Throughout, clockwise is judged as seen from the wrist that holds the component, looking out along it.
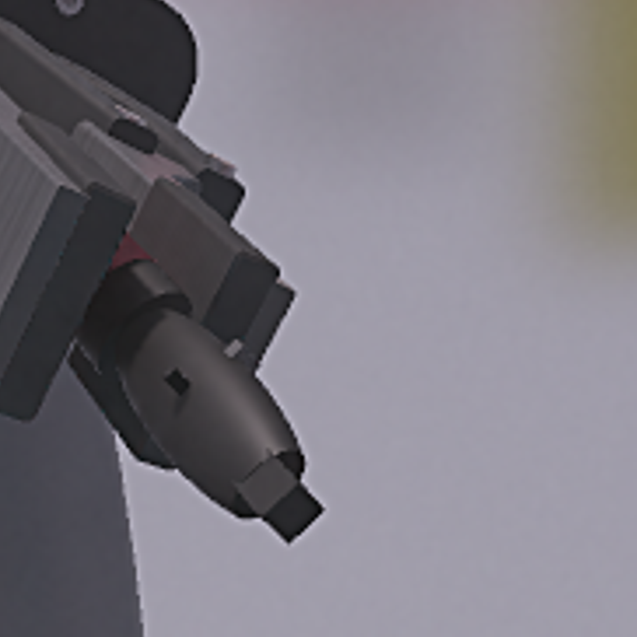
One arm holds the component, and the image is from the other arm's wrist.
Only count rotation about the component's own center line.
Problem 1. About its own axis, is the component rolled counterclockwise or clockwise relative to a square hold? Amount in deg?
Counterclockwise, 21°
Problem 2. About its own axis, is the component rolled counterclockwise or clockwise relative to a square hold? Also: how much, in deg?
Counterclockwise, 21°
